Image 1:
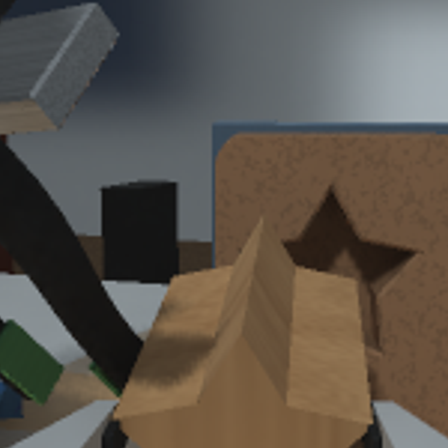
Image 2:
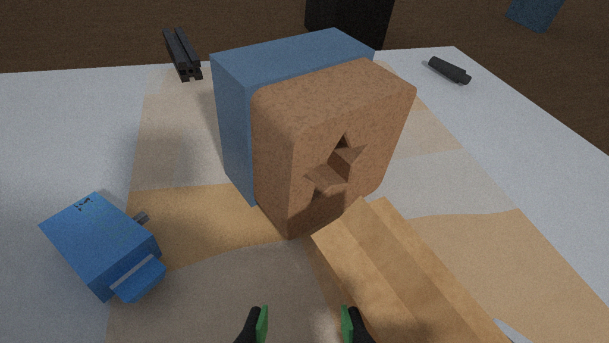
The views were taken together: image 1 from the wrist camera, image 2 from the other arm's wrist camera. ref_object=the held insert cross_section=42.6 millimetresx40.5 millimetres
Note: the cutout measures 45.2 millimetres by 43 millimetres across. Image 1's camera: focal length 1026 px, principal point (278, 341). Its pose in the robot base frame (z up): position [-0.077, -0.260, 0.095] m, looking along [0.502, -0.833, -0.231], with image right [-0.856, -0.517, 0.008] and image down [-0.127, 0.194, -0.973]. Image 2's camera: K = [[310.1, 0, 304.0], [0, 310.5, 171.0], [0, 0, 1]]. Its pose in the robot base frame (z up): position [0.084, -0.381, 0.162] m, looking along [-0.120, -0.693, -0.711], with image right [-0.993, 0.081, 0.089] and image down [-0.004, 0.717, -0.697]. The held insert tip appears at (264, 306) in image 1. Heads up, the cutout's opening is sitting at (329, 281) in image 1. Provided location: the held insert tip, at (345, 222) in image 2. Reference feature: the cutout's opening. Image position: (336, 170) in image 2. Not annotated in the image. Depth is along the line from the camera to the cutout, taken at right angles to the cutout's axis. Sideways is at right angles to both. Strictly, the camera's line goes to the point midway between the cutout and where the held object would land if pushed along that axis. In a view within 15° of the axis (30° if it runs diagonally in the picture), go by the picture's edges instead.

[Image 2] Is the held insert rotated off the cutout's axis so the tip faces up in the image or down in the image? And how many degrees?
up, 7°
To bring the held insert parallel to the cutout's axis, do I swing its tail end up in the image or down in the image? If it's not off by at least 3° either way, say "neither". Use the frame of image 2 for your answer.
up
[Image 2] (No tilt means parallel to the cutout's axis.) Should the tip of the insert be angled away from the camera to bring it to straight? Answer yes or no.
yes
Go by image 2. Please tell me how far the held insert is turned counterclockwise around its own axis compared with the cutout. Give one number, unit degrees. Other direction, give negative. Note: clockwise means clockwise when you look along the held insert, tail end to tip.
0
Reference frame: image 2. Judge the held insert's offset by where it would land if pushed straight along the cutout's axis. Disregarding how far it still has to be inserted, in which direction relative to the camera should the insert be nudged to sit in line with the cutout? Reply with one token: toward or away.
away
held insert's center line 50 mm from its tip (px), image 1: (251, 392)
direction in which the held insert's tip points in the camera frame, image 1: [0.03, -0.36, 0.93]
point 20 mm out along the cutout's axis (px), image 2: (362, 194)
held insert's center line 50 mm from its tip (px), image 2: (423, 324)
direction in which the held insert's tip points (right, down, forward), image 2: [-0.54, -0.72, 0.45]
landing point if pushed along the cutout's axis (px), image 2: (310, 184)
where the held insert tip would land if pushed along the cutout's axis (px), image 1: (263, 285)
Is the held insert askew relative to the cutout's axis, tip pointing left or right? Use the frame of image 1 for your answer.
right
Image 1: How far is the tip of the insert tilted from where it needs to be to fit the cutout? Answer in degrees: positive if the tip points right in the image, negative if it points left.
+3°
